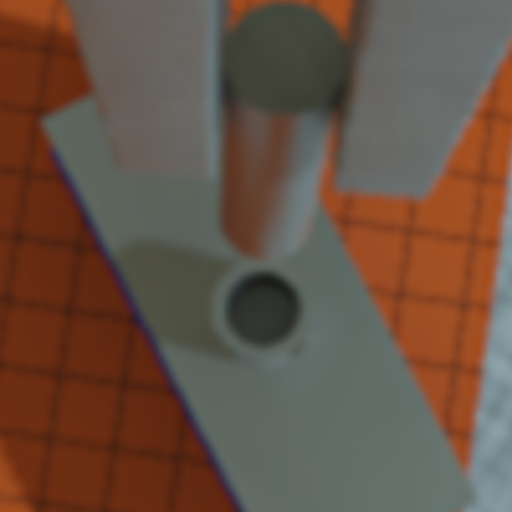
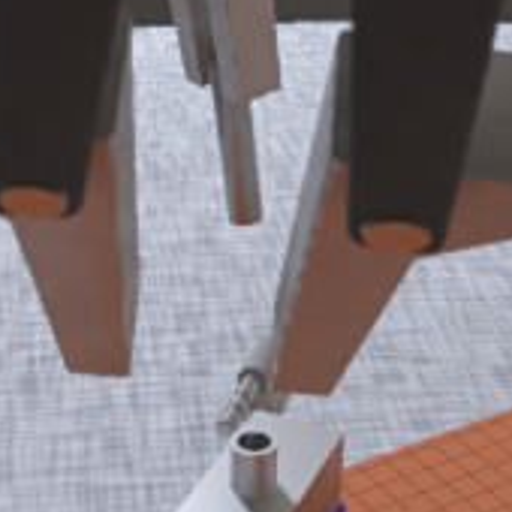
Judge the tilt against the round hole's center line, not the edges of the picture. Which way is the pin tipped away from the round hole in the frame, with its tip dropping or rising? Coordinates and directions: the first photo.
dropping

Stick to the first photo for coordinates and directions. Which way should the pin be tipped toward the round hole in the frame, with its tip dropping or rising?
rising

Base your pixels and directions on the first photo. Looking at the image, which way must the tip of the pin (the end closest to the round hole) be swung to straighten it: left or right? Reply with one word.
right

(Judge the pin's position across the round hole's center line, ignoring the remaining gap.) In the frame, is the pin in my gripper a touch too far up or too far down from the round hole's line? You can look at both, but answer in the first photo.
up

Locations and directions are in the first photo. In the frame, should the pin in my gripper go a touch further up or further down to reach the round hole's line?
down
